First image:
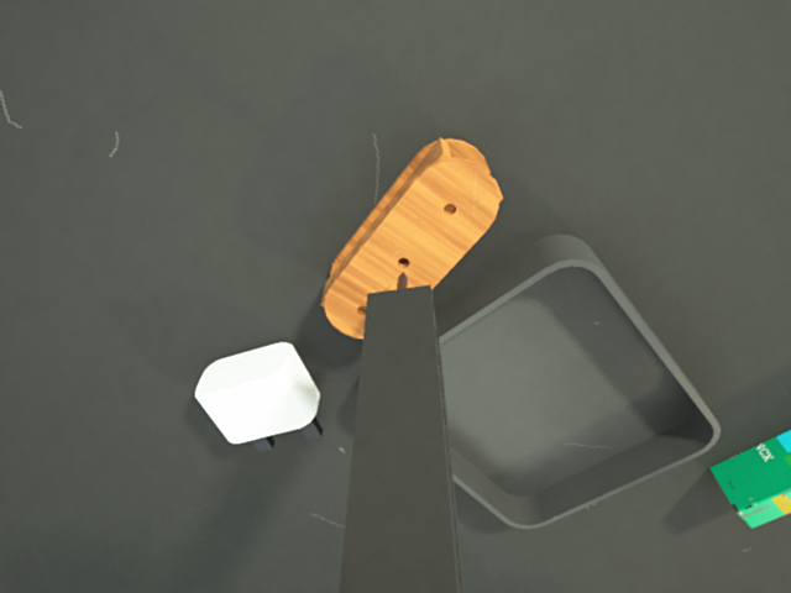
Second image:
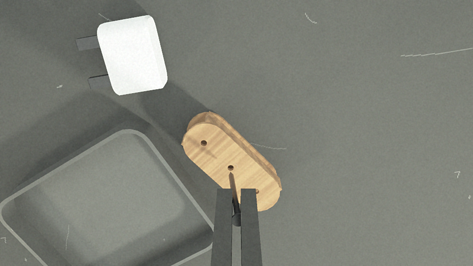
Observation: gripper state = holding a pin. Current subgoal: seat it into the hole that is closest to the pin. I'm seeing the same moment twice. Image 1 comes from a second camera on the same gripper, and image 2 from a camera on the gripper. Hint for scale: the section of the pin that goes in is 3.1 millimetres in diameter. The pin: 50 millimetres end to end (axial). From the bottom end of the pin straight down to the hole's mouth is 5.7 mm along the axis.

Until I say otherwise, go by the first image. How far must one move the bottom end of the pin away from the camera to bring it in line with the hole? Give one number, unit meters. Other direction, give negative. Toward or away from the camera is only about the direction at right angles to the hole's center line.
0.000
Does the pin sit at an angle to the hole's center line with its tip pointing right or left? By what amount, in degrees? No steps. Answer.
2° right
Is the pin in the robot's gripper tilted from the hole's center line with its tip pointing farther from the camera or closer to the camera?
Farther
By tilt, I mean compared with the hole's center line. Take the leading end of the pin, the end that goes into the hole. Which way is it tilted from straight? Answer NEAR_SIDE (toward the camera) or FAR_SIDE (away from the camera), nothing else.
FAR_SIDE
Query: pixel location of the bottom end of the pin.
[403, 272]
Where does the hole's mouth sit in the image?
[403, 263]
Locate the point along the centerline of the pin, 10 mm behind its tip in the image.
[402, 287]
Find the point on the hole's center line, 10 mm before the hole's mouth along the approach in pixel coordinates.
[403, 279]
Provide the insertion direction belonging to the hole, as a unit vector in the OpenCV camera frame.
[0.01, -0.55, 0.84]
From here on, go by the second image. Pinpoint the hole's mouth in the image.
[230, 167]
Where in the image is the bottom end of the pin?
[230, 172]
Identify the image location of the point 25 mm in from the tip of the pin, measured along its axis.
[234, 193]
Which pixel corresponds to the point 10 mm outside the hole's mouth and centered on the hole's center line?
[230, 176]
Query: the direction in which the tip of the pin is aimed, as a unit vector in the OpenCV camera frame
[-0.09, -0.35, 0.93]
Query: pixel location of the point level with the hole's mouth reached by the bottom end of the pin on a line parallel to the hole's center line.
[230, 167]
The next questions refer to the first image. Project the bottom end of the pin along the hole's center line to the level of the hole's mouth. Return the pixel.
[403, 263]
